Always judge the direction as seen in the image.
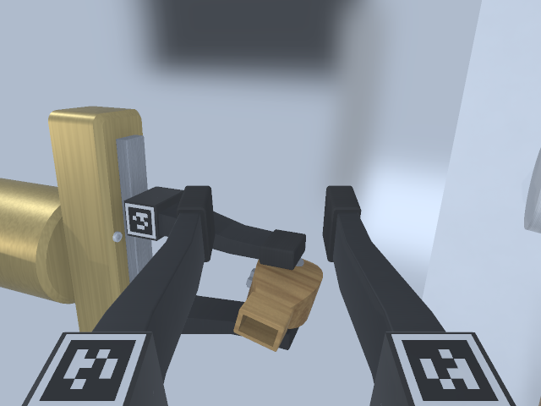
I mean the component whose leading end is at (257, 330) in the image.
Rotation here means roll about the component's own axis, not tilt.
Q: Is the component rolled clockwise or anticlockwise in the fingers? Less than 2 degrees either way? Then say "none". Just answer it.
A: clockwise

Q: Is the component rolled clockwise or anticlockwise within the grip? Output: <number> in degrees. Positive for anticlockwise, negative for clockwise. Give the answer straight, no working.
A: -13.5
